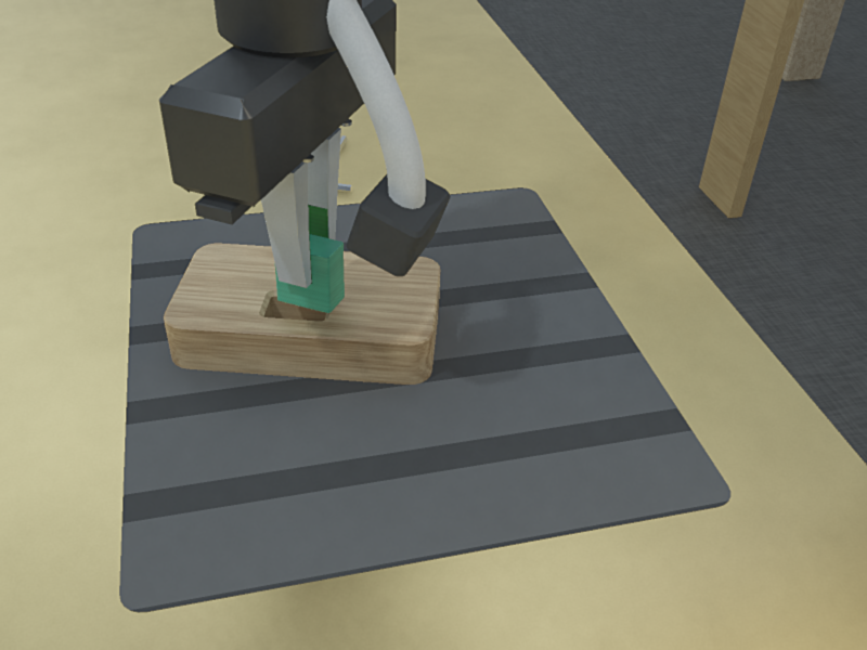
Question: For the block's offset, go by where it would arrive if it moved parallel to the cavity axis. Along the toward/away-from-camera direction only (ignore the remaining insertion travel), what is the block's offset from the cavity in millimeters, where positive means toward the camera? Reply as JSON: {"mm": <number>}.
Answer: {"mm": 1.7}
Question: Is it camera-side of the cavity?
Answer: Yes.
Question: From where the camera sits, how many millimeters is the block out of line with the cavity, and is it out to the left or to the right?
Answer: 6.8 mm, to the right
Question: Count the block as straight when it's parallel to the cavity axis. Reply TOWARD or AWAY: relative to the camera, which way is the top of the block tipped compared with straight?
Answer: AWAY
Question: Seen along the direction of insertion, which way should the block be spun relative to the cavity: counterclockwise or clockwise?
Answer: It should be spun counterclockwise.
